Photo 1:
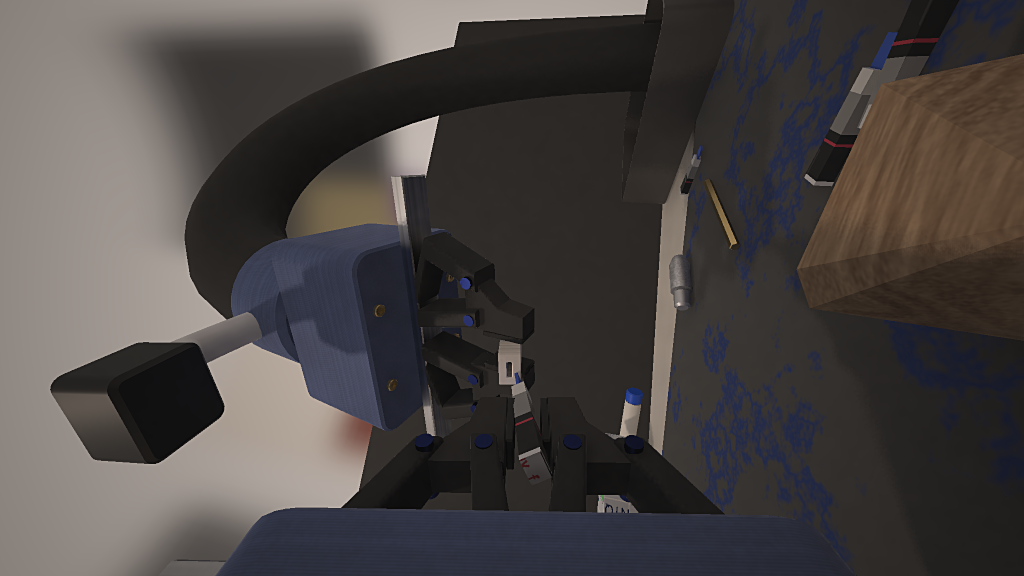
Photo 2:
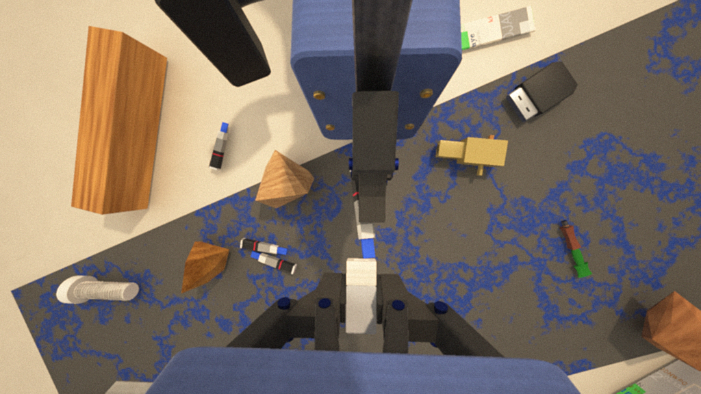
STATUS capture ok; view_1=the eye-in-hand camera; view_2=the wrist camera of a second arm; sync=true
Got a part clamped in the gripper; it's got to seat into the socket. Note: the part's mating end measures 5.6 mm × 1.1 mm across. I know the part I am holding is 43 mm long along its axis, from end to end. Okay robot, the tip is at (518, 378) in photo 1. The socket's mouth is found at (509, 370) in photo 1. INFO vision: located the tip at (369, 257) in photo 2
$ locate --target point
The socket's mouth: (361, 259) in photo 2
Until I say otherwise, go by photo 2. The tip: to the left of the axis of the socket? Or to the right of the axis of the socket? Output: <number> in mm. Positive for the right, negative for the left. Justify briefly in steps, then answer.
Tip at (369, 257), socket at (361, 259)
Gap along the axis ≈ 0.4 mm
Pushed straight in, it lands at (369, 258)
Its miss has a component of 7.7 px to the right
Scale that way ≈ 2.28 px/mm
Offset = 7.7 / 2.28 = 3.4 mm
Final answer: +3.4

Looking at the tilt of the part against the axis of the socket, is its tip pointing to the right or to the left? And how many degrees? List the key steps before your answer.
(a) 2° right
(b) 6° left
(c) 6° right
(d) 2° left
Tip at (369, 257)
10 mm back along its center line: (366, 235)
If it were straight, that would be at (369, 235)
The difference has a component of 2.5 px to the left
At about 2.21 px/mm, that's 2.5 / 2.21 = 1.1 mm
Its rear end leans asin(1.1 / 10) = 6° that way, so its tip points to the right
Final answer: c

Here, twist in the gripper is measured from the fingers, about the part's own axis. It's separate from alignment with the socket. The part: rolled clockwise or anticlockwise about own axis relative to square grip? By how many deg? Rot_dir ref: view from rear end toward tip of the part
21° anticlockwise

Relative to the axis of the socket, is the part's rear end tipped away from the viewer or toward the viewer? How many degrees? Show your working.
If it were straight, the part would be seen about 81° from end-on
It's seen about 88° from end-on
Its rear end leans 88 - 81 = 7° away from the viewer, so its tip points toward the viewer
Final answer: 7° away

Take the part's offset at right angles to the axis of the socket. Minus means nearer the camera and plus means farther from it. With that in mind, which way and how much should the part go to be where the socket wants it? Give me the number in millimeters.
-3.2 mm

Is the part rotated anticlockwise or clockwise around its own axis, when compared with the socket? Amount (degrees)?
21° anticlockwise

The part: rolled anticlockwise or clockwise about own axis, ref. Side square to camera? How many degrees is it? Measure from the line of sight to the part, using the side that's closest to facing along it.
Unclear from this view: probably between 2° anticlockwise and 40° anticlockwise. I'd look again from closer, or from another side.
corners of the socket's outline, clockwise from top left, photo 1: (506, 362), (511, 362), (512, 377), (507, 377)
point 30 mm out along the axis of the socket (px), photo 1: (504, 433)
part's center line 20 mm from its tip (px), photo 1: (525, 411)
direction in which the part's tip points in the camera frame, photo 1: [-0.08, -0.24, 0.97]
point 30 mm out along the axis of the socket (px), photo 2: (361, 191)
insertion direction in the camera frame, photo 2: [-0.01, 0.99, -0.10]
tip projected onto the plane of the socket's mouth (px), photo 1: (518, 378)

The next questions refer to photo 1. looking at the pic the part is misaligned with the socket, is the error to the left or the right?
to the right

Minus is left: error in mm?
3.4 mm
